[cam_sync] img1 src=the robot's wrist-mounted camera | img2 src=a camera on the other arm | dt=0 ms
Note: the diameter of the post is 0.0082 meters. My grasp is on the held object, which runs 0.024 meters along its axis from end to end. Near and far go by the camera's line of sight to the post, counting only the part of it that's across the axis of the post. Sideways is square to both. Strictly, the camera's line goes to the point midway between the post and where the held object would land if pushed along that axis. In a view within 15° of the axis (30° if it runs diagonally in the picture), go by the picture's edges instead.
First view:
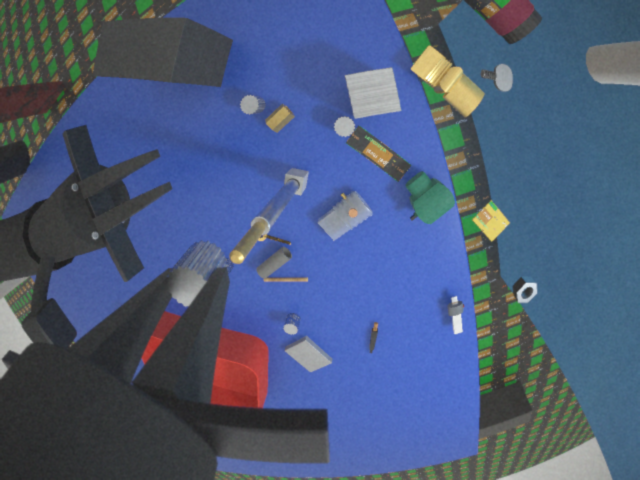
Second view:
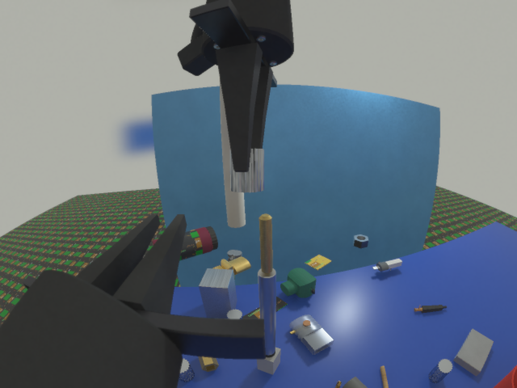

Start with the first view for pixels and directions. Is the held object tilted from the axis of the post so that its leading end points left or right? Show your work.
Leading end at [206, 259]
20 mm back along its center line: [191, 283]
If it were straight, that would be at [186, 282]
The difference has a component of 4.0 px right
At about 2.41 px/mm, that's 4.0 / 2.41 = 1.7 mm
Its tail end leans asin(1.7 / 20) = 5° that way, so its leading end points left
=> Left
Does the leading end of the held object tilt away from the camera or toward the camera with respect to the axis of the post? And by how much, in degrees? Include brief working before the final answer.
If it were straight, the held object would be seen about 41° from end-on
It's seen about 36° from end-on
Its tail end leans 41 - 36 = 5° toward the camera, so its leading end points away from the camera
=> Away, 5°
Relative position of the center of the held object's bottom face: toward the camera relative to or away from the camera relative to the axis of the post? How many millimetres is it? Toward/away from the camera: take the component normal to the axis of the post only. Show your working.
The first view: leading end at [206, 259], post at [235, 258]
The second view: leading end at [247, 190], post at [265, 215]
Let g be the gap along the axis, d the offset away from the first view's camera, and s the offset to the right in the first view
s ≈ -10.6 mm
In the first view it looks 8.4 mm out along the axis: 0.6 g + 0.8 d + 0.05 s = 8.4
In the second view it looks 15.1 mm out along the axis: 0.93 g - 0.31 d + 0.19 s = 15.1
Solving: g = 17.7 mm, d = -2.1 mm
=> Toward, 2.1 mm
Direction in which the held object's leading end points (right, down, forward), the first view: [0.00, -0.42, 0.91]
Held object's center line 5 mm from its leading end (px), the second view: [247, 181]
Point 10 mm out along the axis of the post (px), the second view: [264, 200]
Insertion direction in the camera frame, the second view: [0.04, 0.96, 0.27]
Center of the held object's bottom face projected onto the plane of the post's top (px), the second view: [248, 217]
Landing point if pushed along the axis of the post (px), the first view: [221, 243]
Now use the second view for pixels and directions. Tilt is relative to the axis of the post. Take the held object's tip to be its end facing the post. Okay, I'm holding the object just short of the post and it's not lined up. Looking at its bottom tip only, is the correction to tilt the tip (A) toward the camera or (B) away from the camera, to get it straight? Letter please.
B
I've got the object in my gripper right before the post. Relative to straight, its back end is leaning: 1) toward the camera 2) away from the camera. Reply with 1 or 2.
2
